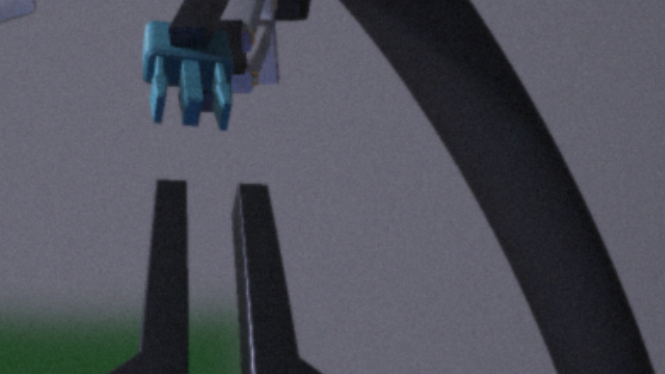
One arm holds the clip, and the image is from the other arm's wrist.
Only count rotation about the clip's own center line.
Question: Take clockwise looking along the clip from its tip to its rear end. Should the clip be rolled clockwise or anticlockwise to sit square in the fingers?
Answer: anticlockwise
